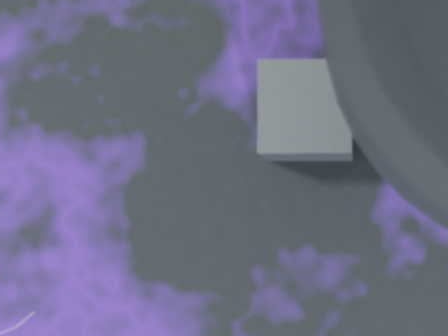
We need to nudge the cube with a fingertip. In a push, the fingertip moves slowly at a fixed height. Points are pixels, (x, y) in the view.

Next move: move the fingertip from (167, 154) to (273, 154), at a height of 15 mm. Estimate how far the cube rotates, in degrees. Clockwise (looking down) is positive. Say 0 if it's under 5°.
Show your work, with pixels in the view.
In the view, it goes mostly right.
The center of mass is at (307, 112).
The push's line passes below the center of mass.
Pushing right, below the center of mass, turns it counterclockwise.
Answer: -16
